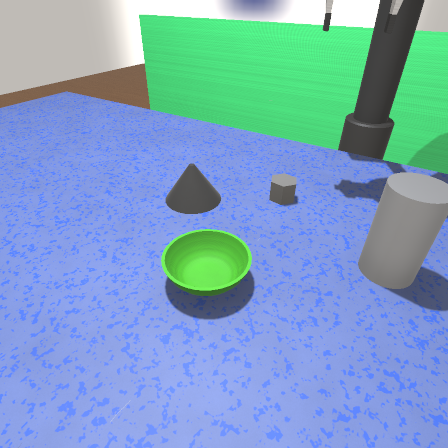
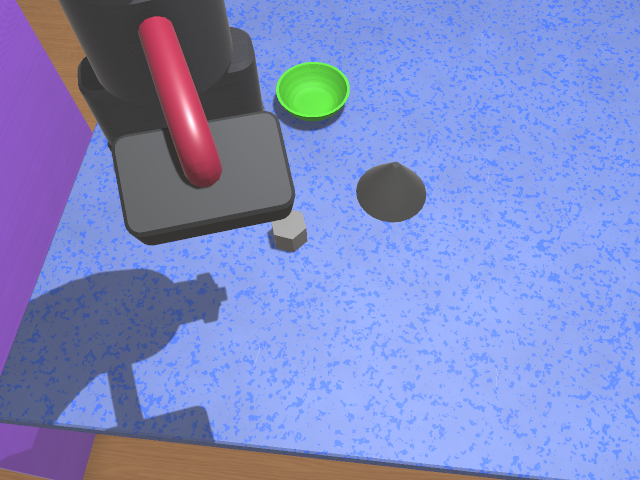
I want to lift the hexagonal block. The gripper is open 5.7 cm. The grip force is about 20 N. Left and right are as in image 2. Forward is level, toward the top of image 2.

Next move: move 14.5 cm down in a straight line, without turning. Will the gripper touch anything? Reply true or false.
false
